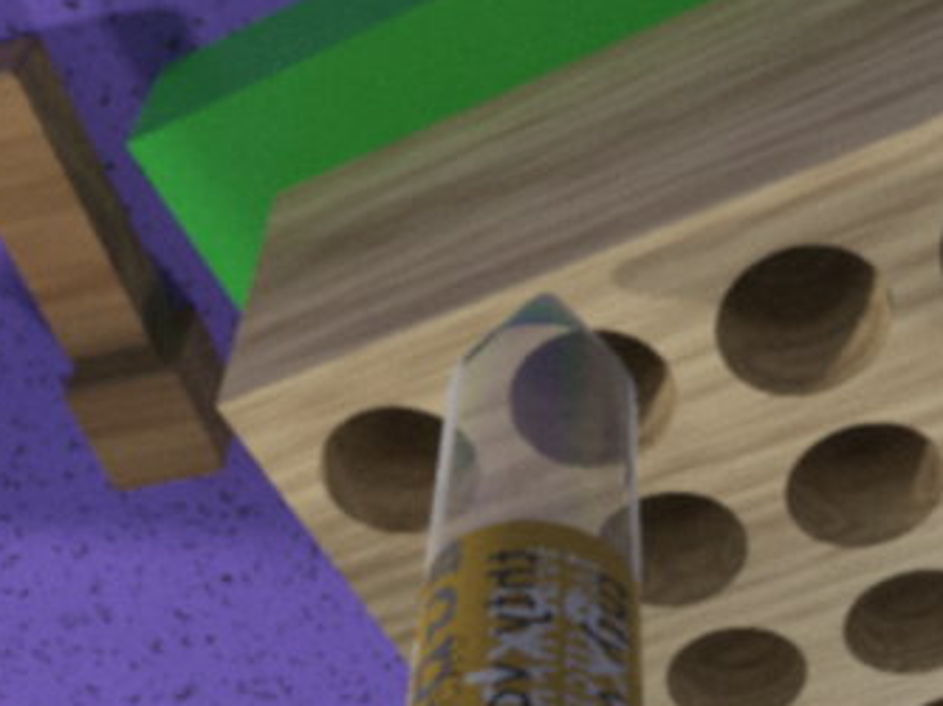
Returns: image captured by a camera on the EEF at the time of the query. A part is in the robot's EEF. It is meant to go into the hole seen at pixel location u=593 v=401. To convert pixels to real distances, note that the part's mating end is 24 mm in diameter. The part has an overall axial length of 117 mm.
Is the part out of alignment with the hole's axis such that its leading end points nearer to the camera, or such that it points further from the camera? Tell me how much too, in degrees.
1° nearer
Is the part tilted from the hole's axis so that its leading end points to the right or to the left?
right
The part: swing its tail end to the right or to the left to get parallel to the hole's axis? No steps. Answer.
right
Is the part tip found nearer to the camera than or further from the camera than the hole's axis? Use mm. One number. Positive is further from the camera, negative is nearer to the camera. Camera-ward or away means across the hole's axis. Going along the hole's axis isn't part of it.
-20
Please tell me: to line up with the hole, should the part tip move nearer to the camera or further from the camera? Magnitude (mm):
20 mm further
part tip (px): [546, 311]
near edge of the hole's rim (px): [592, 328]
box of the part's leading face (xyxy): [525, 292, 568, 329]
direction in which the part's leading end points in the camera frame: [0.03, -0.70, 0.71]
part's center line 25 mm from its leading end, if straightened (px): [546, 418]
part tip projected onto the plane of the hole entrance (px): [546, 285]
